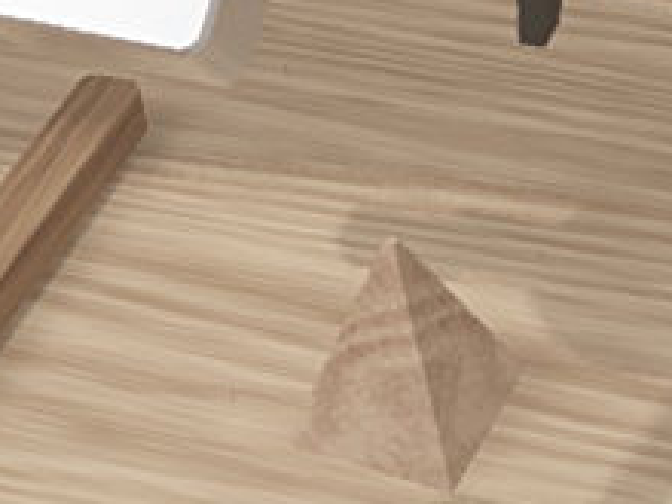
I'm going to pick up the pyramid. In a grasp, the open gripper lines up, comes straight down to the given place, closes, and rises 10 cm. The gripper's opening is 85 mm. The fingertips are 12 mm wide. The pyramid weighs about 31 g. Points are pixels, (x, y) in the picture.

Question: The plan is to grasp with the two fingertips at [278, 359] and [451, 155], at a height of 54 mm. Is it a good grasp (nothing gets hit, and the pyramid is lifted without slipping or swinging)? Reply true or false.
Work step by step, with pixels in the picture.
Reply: Way in: clear.
The fingers overlap it by 6 mm from their tips.
Width at the pads: 6 mm
Once gripped, the pads press on it about 20° from head-on.
Weight: about 31 g
Center of mass: [403, 363], 2 mm horizontally from the middle of where it's gripped
The pads can hold that.
Answer: true
